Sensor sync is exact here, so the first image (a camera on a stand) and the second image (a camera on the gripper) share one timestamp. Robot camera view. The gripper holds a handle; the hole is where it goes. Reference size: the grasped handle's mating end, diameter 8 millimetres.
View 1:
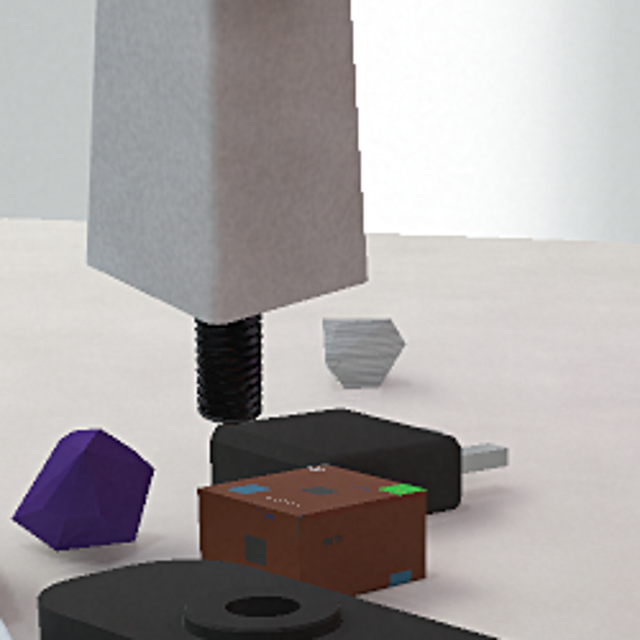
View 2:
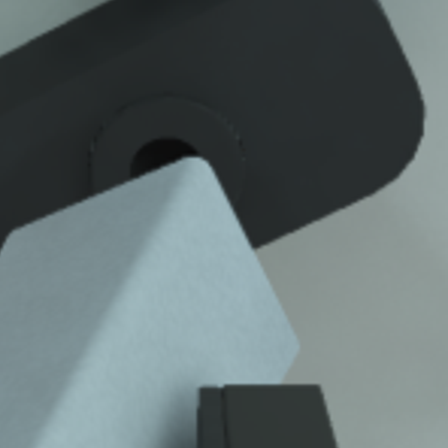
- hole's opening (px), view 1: (262, 606)
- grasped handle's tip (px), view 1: (229, 411)
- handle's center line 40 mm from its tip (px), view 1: (225, 77)
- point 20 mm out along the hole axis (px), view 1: (257, 448)
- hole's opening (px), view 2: (167, 172)
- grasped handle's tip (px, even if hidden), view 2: (187, 230)
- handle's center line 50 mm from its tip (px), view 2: (69, 443)
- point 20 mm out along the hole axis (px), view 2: (171, 237)
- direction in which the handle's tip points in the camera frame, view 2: [0.24, -0.49, 0.84]
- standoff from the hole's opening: 24.3 mm
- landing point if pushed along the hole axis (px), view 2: (181, 151)
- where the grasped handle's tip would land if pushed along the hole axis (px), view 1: (237, 604)

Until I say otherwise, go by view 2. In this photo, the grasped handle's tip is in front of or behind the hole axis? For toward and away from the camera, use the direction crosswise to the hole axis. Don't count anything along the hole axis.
in front

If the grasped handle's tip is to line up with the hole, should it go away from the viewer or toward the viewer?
away

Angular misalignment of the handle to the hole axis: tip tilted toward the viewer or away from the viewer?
away

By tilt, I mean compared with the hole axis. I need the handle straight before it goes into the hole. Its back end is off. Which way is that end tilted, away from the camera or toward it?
Toward the camera.

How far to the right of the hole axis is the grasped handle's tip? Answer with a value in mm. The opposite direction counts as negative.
+1.9

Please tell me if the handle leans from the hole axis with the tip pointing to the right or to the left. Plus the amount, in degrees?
right, 14°

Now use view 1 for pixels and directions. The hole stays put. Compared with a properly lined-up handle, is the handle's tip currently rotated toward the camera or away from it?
The tip is rotated 14° away from the camera.

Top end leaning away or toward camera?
toward

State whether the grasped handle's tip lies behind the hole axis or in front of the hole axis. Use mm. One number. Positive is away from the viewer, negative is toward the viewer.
+1.1

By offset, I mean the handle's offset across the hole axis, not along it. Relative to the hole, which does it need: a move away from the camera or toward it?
toward

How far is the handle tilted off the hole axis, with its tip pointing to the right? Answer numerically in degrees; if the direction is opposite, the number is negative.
-1
